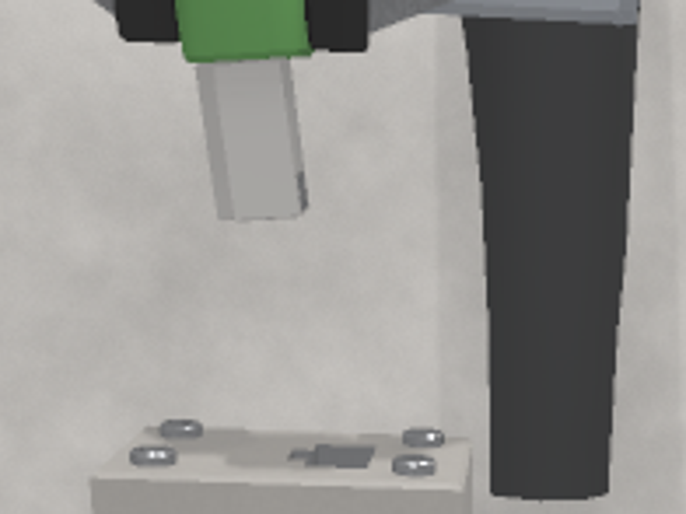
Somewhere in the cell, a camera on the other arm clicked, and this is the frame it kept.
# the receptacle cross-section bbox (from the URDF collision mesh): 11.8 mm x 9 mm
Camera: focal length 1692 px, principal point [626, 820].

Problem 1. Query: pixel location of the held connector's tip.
[273, 215]
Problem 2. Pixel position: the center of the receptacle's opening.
[341, 456]
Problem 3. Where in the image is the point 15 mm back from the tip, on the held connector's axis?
[252, 60]
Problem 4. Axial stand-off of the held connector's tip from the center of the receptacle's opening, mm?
25 mm
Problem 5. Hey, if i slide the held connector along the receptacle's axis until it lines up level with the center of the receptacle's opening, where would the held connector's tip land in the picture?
[282, 450]
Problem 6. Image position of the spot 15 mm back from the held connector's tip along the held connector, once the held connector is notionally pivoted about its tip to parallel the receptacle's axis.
[267, 60]
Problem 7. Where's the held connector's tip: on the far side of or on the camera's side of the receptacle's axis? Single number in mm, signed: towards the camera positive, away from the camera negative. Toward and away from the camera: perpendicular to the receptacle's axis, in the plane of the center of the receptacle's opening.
-3
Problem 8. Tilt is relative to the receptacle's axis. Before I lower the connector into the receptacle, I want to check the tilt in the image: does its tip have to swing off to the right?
No
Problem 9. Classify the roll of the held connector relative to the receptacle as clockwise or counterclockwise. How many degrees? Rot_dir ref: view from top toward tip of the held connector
counterclockwise, 2°
